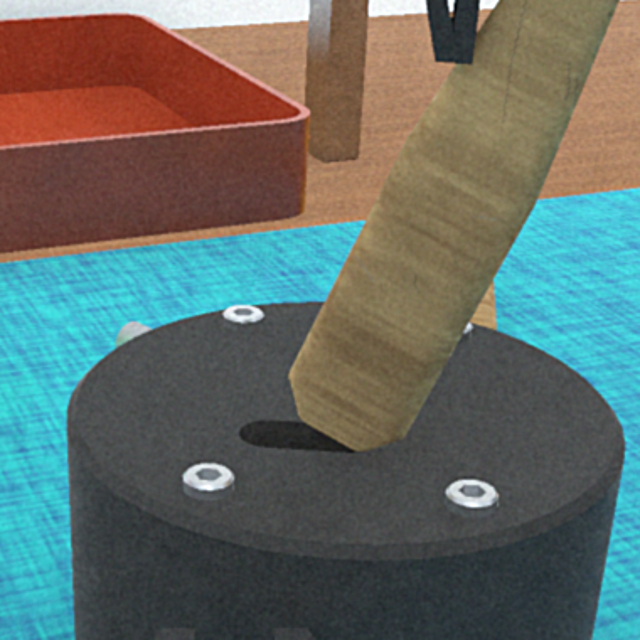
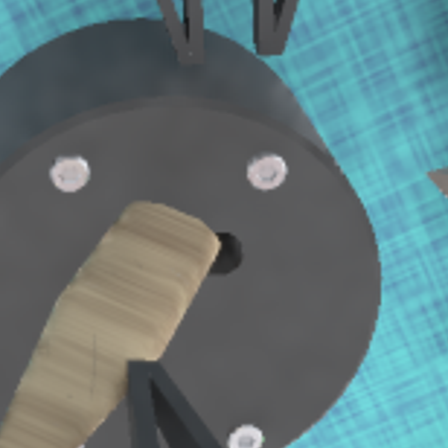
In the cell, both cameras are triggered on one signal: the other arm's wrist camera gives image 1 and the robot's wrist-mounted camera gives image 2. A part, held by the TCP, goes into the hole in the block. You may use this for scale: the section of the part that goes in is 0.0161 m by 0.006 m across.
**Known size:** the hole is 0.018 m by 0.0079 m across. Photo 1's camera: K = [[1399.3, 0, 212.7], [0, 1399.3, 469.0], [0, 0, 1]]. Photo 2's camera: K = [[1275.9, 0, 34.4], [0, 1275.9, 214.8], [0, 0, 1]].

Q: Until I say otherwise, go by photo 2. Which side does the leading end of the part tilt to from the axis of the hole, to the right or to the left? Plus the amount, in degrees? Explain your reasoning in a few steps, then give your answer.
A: Leading end at (177, 221)
50 mm back along its center line: (75, 378)
If it were straight, that would be at (228, 389)
The difference has a component of 142.9 px to the left
At about 8.01 px/mm, that's 142.9 / 8.01 = 17.8 mm
Its tail end leans asin(17.8 / 50) = 21° that way, so its leading end points to the right
Answer: Right, 21°
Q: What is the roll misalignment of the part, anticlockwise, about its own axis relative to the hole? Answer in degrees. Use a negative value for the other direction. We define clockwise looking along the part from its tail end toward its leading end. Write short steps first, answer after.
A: Across its leading end, its midline runs from (149, 210) to (204, 232)
Matched to the hole, that would run from (148, 217) to (206, 225)
So it's rolled about 15° clockwise
Answer: -15
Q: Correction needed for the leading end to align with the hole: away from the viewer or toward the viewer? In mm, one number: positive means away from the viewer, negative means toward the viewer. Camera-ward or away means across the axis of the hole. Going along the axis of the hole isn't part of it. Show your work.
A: Photo 2: leading end at (177, 221), hole at (190, 254)
Photo 1: leading end at (332, 430), hole at (307, 436)
Let g be the gap along the axis, d the offset away from photo 2's camera, and s the offset to the right in photo 2
s ≈ -0.4 mm
In photo 2 it looks -5.6 mm out along the axis: 0.46 g + 0.89 d = -5.6
In photo 1 it looks 0.8 mm out along the axis: 0.89 g + 0.44 d - 0.13 s = 0.8
Solving: g = 5.3 mm, d = -9.0 mm
Answer: 9.0
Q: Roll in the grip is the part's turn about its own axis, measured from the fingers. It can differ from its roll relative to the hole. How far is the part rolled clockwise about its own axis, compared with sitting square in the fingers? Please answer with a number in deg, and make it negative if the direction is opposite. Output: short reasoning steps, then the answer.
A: Across its leading end, its midline runs from (149, 210) to (204, 232)
Square in the fingers, that would run from (148, 217) to (206, 225)
So it's rolled about 15° clockwise
Answer: 15
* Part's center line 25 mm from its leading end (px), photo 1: (426, 255)
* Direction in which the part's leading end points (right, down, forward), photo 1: [-0.39, 0.79, 0.47]
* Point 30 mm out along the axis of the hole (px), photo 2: (218, 345)
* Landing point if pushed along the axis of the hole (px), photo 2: (172, 207)
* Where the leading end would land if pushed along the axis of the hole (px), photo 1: (330, 468)
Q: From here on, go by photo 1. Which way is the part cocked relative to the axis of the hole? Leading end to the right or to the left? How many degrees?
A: Left, 22°
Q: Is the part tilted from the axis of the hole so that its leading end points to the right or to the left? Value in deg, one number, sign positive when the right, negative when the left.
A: -22
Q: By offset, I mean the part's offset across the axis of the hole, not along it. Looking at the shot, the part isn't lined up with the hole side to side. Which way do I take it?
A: Left
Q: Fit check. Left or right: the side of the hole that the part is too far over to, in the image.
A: Right
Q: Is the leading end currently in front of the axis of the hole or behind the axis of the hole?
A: In front
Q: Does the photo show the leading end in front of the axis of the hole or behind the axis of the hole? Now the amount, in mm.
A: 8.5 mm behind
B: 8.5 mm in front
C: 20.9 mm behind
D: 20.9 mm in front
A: B
